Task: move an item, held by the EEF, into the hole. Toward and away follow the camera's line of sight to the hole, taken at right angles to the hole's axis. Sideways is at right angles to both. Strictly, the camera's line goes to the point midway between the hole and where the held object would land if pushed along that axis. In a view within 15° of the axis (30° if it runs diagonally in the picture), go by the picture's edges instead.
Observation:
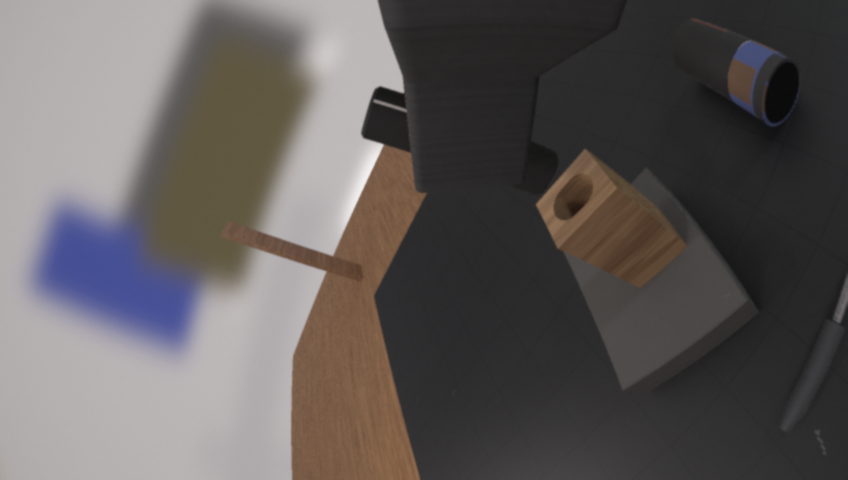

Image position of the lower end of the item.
(546, 174)
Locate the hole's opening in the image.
(572, 196)
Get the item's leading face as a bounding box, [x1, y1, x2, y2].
[535, 154, 558, 194]
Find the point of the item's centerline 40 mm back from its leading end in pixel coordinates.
(378, 114)
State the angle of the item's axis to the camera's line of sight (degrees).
64°
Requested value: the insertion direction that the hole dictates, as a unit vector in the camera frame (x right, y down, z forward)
[0.86, 0.31, 0.41]
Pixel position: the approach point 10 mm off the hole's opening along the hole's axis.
(545, 180)
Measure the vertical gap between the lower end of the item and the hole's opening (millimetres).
10.9 mm
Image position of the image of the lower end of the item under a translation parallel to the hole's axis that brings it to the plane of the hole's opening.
(575, 192)
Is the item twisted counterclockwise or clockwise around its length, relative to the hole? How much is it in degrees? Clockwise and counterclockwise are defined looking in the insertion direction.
0°
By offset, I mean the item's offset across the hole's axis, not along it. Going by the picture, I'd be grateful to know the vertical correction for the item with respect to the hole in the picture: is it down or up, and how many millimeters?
Down, 1.3 mm
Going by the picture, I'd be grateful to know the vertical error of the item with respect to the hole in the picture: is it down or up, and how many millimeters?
Up, 1.3 mm
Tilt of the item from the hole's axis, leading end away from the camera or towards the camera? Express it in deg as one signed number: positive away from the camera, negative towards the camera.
-12
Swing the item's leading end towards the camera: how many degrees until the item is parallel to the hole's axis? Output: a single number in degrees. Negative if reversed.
-12
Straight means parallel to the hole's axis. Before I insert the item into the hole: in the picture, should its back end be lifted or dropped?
Lifted
